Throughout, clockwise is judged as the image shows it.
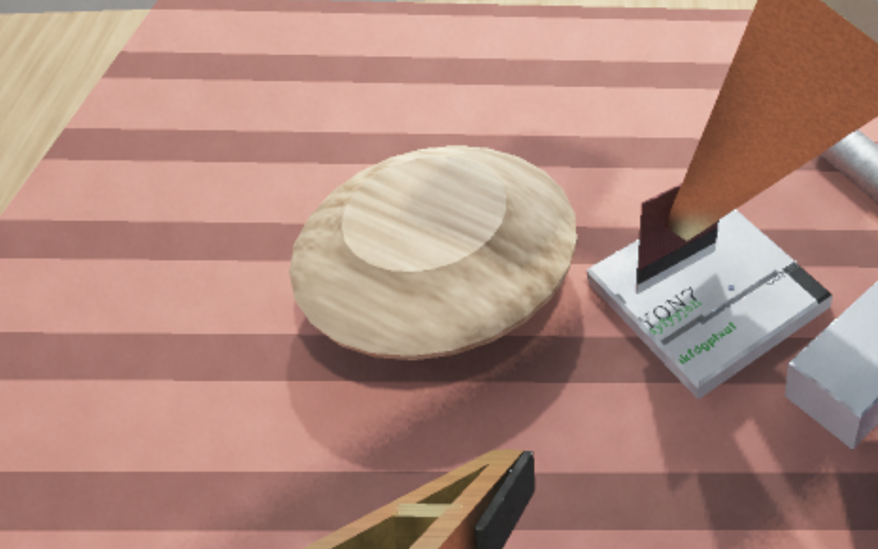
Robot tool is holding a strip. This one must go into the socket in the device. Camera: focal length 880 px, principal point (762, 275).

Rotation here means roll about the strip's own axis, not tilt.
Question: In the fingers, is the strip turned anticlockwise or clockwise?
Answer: Clockwise
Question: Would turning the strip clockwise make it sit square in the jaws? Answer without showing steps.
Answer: No
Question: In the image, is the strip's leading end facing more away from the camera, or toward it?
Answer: Away
